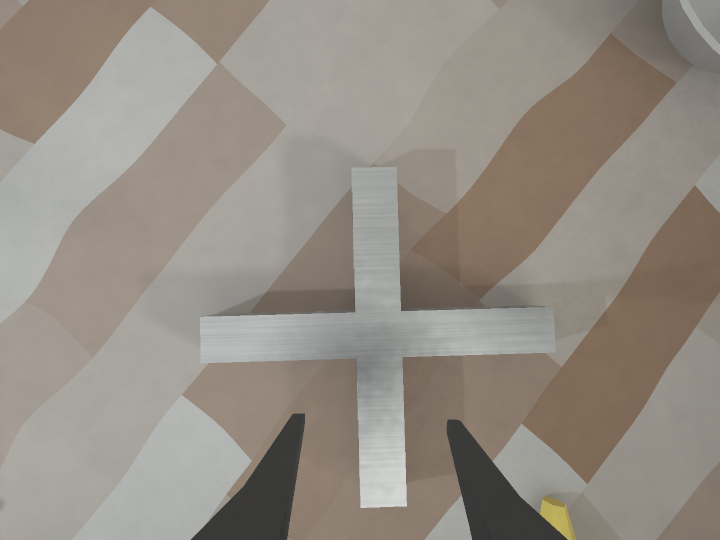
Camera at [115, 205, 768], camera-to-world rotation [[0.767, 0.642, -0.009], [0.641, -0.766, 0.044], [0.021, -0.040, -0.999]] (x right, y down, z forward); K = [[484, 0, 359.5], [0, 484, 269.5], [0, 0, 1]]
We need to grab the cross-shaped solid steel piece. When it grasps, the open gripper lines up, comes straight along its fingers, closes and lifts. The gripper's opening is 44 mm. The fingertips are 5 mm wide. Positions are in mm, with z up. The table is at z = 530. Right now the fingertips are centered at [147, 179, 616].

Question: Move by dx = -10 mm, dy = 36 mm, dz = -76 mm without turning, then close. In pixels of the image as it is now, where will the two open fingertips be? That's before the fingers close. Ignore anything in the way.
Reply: [352, 302] and [446, 306]

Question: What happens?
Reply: A finger hits the cross-shaped solid steel piece on the way in.
